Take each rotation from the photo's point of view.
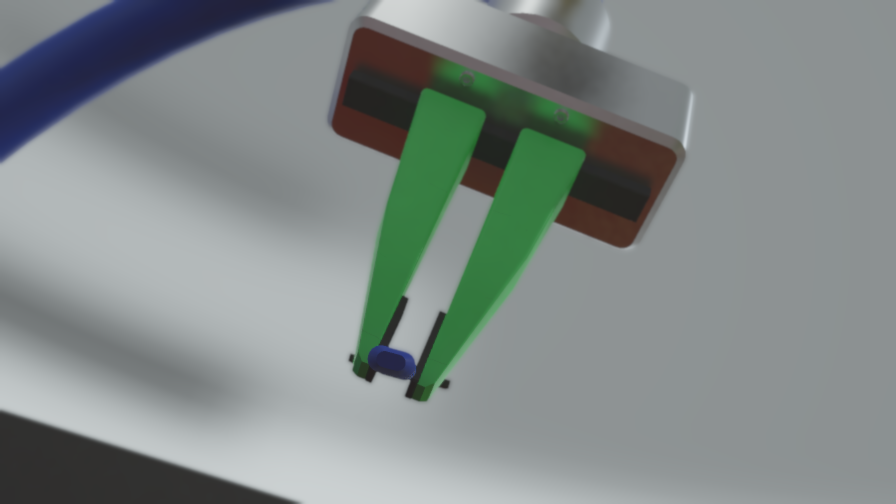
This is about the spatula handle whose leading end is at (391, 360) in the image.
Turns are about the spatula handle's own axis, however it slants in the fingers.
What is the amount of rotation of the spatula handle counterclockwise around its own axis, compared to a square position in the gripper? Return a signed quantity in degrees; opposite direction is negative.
7
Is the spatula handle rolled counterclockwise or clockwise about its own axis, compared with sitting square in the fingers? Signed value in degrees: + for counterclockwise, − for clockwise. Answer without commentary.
7
